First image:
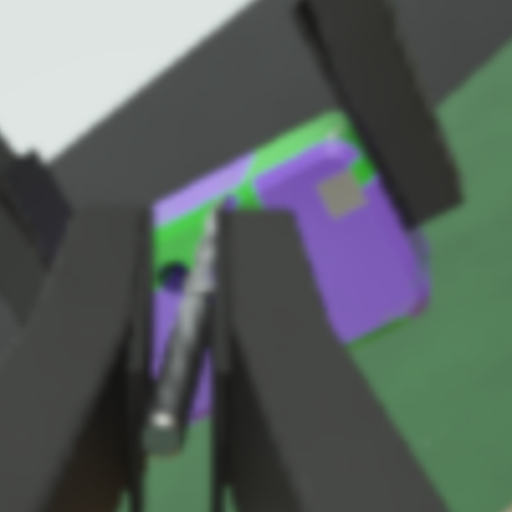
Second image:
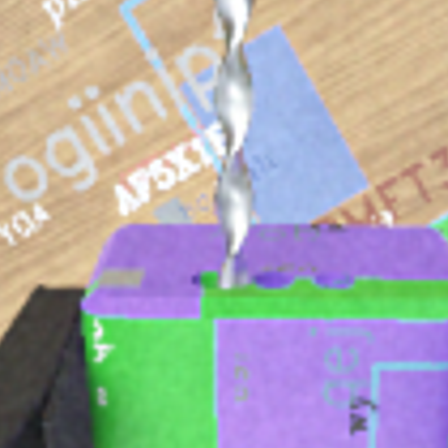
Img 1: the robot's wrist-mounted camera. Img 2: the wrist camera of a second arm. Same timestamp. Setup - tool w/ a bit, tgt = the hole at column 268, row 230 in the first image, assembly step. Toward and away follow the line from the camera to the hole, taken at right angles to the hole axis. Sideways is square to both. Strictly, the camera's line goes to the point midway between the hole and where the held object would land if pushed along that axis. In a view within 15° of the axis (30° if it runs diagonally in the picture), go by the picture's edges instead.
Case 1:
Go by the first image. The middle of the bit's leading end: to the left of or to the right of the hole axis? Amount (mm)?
left, 5.8 mm
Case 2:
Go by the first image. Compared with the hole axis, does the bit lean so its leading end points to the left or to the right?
left
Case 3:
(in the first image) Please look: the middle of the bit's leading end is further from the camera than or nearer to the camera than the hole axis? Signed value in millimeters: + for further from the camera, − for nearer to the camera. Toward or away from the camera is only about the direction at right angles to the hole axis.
-1.2
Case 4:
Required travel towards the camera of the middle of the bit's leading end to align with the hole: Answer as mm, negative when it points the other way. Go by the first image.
-1.2
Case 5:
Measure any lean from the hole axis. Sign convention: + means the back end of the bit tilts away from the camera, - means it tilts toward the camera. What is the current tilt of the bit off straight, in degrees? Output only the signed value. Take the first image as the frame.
+4
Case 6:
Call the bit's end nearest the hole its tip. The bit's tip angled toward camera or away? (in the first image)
toward
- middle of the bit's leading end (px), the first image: (227, 206)
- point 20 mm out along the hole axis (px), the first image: (250, 278)
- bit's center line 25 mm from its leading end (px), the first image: (205, 283)
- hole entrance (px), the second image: (212, 279)
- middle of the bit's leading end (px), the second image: (233, 284)
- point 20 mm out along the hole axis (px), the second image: (208, 96)
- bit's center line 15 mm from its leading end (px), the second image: (233, 140)
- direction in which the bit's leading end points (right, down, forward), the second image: [-0.01, 0.92, 0.39]
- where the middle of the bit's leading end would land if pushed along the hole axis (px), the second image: (234, 299)
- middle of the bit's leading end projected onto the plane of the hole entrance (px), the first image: (229, 202)
